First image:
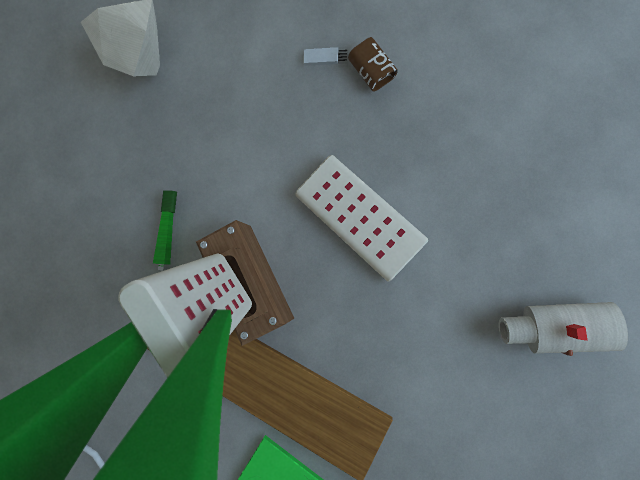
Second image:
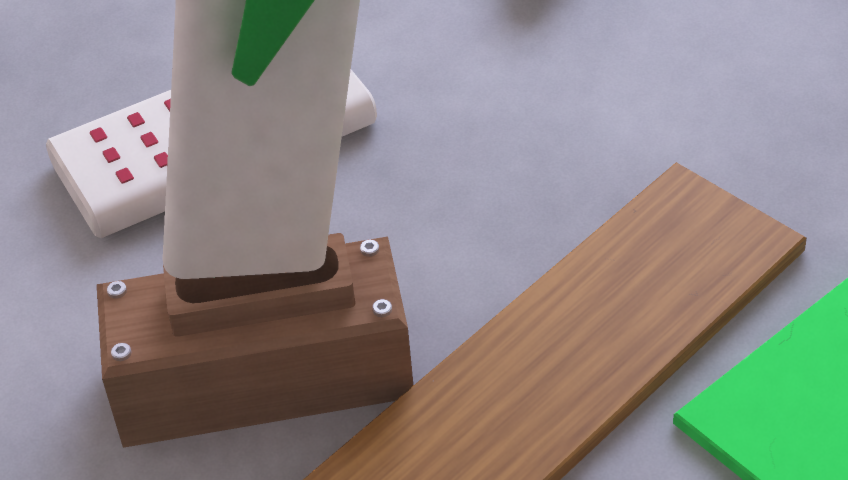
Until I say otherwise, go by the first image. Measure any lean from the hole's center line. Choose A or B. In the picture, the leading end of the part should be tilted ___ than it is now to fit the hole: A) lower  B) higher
A
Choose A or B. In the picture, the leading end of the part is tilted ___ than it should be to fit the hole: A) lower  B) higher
B
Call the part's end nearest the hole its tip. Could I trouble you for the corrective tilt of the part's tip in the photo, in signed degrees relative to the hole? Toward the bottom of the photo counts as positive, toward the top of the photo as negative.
+10°
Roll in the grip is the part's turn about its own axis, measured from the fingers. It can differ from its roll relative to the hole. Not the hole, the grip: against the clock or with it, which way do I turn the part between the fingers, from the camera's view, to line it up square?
with
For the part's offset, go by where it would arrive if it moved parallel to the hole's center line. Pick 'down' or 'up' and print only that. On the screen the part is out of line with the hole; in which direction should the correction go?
down
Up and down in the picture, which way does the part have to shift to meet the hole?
Down
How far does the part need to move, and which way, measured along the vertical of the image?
2.0 mm toward the bottom
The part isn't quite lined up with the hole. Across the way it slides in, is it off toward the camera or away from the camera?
away
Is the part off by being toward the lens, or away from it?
Away from the lens, 1.9 mm.
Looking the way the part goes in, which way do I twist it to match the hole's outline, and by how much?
Clockwise, 3°
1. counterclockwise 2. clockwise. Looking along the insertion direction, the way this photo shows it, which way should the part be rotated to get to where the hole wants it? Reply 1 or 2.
2
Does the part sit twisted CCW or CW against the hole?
It sits twisted 3° CCW.
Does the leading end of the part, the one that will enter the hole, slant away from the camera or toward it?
away
